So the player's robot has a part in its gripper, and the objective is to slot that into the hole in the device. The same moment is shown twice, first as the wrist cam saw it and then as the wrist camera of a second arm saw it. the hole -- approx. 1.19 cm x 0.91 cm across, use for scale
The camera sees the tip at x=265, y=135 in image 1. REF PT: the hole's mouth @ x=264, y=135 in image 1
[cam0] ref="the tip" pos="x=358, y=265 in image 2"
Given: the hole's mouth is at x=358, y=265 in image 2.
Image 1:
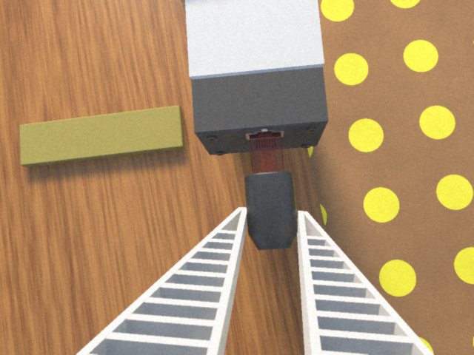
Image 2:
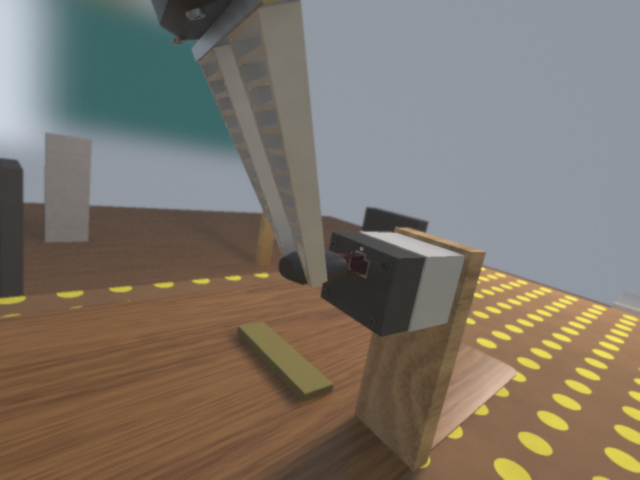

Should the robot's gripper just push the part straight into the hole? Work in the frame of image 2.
Yes. It's lined up and straight, so guide it straight in.
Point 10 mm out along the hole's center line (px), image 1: x=267, y=161
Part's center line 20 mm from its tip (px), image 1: x=269, y=187
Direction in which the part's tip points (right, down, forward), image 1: [-0.07, -0.99, 0.15]
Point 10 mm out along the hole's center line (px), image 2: x=343, y=265
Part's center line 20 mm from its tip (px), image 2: x=327, y=266
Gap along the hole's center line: 0 mm
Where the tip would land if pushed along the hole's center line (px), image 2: x=358, y=265
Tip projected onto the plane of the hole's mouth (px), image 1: x=265, y=135
